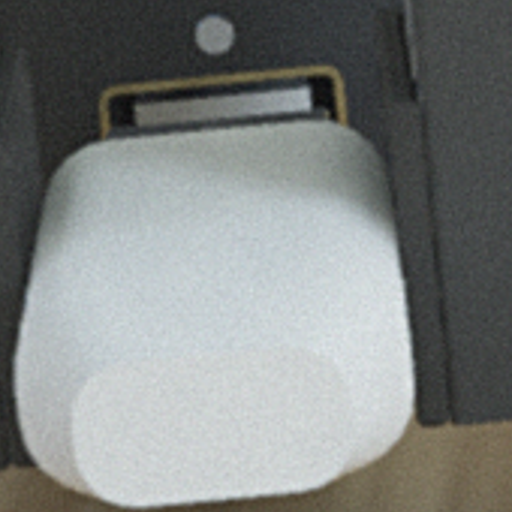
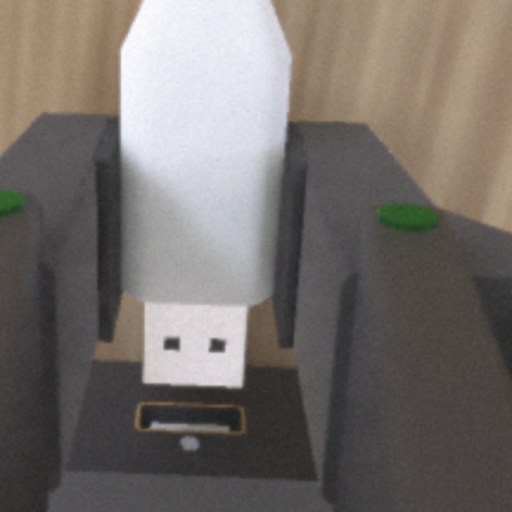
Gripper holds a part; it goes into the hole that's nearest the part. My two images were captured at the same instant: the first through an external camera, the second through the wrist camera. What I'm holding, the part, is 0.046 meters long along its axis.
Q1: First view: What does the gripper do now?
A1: It's lined up and straight, so guide it straight in.
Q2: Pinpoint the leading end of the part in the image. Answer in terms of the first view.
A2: [220, 157]
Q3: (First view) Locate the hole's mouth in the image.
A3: [224, 128]
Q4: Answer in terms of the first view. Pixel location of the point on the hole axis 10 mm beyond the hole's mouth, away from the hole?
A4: [224, 174]
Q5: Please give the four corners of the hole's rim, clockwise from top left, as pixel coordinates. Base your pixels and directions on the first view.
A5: [105, 94], [334, 71], [343, 161], [115, 184]
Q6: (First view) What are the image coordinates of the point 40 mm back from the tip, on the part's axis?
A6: [214, 387]
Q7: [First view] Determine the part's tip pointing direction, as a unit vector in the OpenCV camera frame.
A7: [-0.01, -0.22, 0.98]
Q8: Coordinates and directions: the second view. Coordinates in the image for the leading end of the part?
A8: [193, 376]
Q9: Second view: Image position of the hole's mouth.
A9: [190, 418]
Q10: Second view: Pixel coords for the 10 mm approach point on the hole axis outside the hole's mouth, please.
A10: [192, 347]
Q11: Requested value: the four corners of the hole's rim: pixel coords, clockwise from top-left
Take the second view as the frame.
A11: [140, 403], [240, 408], [242, 432], [137, 428]
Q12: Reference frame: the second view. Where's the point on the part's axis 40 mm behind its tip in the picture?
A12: [206, 46]
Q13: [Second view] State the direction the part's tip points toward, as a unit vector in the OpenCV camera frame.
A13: [-0.03, 0.93, 0.35]
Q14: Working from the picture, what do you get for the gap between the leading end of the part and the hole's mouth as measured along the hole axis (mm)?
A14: 5.9 mm
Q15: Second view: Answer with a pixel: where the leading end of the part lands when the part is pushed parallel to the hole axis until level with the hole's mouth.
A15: [192, 417]
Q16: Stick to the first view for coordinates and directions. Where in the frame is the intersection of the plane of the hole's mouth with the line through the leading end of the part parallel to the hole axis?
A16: [221, 130]
